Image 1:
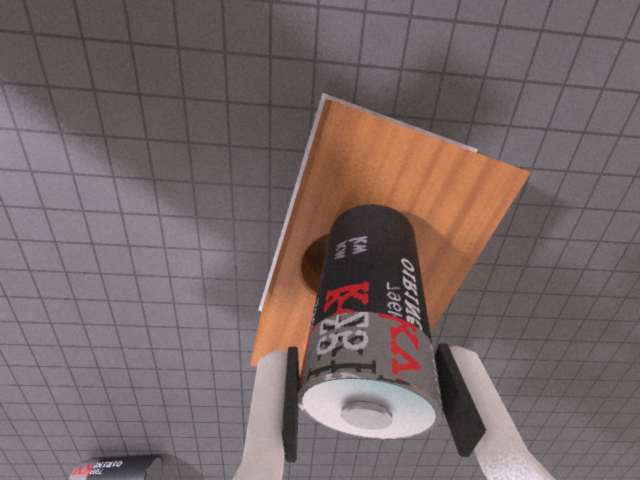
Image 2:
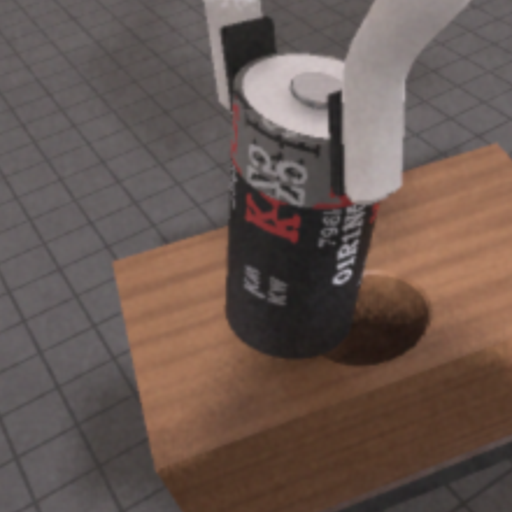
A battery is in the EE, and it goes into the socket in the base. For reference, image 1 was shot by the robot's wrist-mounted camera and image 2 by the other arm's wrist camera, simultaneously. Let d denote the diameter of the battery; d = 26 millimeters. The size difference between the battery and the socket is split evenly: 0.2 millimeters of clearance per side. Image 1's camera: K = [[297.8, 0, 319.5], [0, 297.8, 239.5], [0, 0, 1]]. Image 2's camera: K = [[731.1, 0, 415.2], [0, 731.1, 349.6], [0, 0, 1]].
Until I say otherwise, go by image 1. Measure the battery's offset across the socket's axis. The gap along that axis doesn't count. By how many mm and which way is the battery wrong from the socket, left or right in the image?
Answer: 12.2 mm right
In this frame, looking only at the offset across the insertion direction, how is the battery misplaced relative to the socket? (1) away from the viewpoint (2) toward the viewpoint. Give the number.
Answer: 2
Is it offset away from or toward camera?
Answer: Toward
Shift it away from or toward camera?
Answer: Away
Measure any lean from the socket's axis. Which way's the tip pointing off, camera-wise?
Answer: Toward the camera.
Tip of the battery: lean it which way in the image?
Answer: Left
